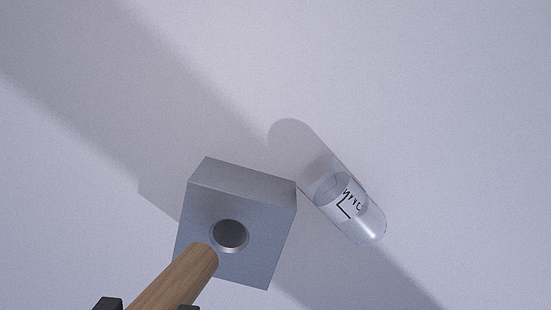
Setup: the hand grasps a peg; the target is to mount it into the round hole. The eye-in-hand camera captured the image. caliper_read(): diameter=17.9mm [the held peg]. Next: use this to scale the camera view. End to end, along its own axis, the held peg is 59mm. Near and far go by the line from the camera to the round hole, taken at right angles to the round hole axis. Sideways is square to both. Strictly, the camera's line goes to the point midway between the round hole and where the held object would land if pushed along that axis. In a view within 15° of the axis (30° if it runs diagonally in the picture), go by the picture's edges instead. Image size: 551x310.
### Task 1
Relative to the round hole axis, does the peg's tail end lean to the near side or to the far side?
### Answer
Near side

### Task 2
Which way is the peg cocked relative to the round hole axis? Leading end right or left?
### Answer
Right

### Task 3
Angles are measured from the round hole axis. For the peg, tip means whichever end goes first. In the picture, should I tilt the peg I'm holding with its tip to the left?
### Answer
Yes

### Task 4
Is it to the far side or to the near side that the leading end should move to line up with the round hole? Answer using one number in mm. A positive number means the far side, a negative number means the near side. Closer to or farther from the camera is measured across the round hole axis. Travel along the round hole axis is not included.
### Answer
-3

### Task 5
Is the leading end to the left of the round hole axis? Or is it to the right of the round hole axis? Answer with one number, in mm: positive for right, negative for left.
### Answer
-9

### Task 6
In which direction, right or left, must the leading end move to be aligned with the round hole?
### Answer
Right

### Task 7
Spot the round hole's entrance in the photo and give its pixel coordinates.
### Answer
(229, 236)

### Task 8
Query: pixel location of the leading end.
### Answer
(203, 256)

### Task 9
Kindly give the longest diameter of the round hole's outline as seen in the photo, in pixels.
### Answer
35

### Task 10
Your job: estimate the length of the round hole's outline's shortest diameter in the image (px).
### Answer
28

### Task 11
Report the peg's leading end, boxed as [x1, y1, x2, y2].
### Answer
[190, 243, 216, 269]

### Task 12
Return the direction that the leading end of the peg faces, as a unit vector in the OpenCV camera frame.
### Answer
[0.24, -0.23, 0.94]

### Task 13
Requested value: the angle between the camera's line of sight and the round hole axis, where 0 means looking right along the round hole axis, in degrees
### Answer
38

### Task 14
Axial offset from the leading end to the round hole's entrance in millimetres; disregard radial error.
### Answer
16 mm

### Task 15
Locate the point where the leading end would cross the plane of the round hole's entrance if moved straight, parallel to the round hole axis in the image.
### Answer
(211, 235)

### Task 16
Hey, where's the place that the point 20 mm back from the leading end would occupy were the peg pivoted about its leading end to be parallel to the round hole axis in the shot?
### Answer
(190, 289)

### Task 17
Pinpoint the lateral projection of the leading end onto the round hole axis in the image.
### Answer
(222, 256)
